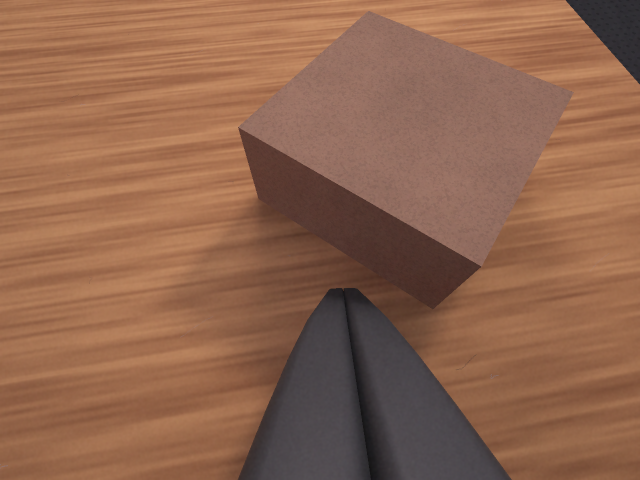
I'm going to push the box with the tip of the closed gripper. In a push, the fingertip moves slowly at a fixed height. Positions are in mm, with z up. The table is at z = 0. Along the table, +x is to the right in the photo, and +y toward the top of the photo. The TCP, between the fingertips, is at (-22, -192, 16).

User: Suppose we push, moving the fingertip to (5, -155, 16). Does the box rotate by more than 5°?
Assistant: Yes

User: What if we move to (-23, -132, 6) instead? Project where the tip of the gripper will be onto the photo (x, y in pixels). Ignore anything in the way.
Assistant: (335, 177)

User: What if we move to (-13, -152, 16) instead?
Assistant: (362, 201)
